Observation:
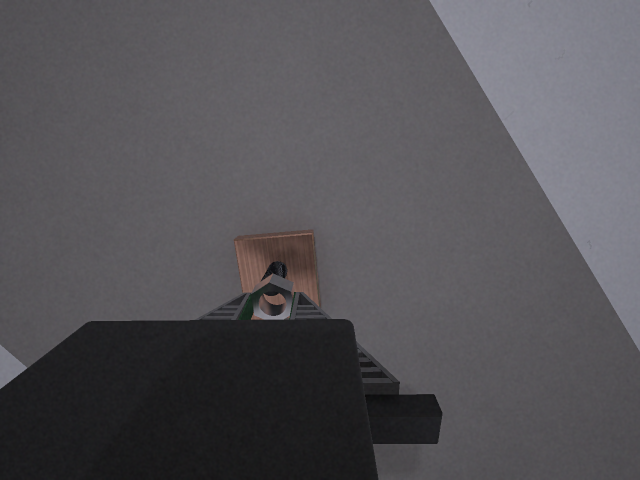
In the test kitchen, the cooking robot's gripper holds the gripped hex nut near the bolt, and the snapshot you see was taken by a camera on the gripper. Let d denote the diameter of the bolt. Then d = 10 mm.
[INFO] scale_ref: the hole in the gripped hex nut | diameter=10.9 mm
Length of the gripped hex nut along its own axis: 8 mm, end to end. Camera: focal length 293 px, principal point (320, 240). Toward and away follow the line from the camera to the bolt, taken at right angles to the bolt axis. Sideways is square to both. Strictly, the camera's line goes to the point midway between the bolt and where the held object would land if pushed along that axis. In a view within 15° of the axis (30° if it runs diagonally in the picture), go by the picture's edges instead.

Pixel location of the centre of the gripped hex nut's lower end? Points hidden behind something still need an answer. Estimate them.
(276, 293)
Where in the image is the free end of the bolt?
(270, 286)
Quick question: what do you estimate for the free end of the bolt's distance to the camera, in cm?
13.1 cm
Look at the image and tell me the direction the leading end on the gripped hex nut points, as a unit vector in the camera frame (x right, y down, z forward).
[0.03, -0.31, 0.95]
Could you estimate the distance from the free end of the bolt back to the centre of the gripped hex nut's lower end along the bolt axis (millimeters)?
5 mm
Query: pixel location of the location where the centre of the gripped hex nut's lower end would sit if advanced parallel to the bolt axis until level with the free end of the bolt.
(278, 288)
